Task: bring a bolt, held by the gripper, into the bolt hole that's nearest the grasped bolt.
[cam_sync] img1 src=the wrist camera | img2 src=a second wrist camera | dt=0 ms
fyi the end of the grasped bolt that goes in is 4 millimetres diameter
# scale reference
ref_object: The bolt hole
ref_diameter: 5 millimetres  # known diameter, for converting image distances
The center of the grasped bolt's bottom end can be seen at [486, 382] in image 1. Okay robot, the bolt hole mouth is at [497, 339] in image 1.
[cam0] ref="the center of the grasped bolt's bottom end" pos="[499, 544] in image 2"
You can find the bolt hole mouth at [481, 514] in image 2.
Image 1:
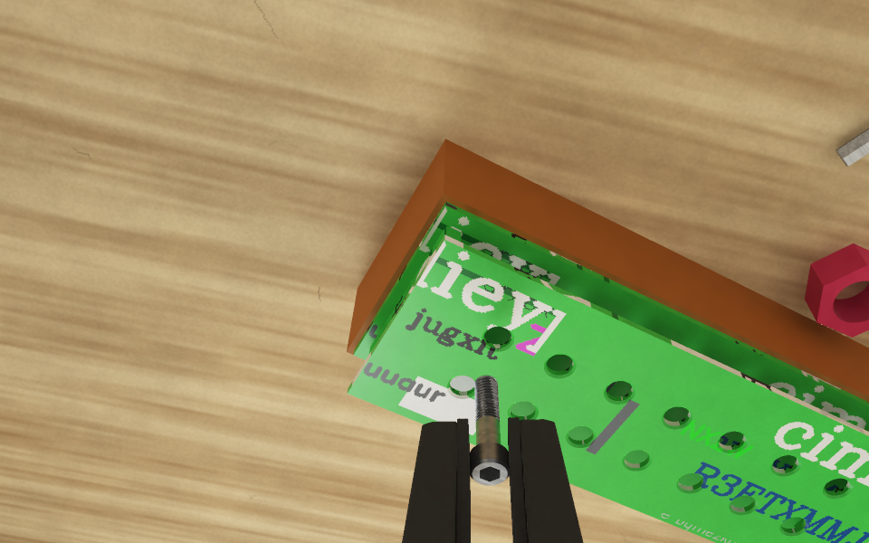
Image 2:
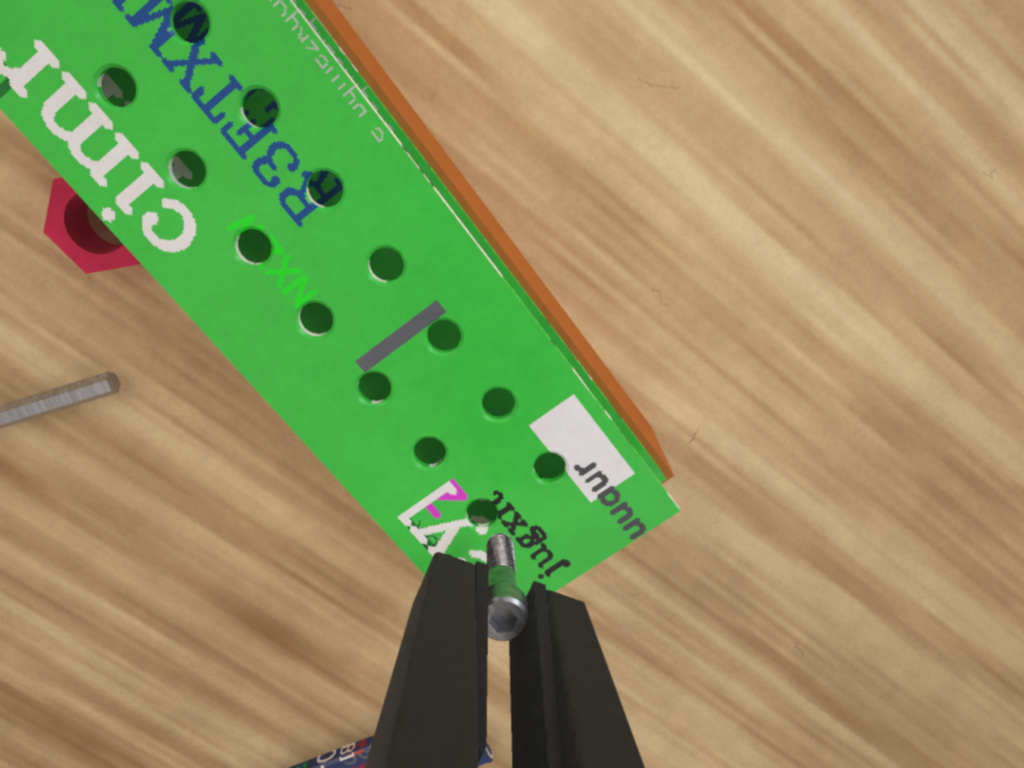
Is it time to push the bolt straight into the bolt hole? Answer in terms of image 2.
Not yet. Tilt the bolt's back end 3° away from the camera, pivoting on its leading end. Move the bolt 2.7 mm left and 0.6 mm away from the camera. Then guide it straight in.
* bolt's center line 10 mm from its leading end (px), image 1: [487, 426]
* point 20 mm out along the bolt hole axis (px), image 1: [501, 416]
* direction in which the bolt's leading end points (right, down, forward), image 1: [0.02, -0.60, 0.80]
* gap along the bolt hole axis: 10.0 mm
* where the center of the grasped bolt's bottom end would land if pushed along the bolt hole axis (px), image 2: [499, 511]
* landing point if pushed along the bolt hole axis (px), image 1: [485, 346]
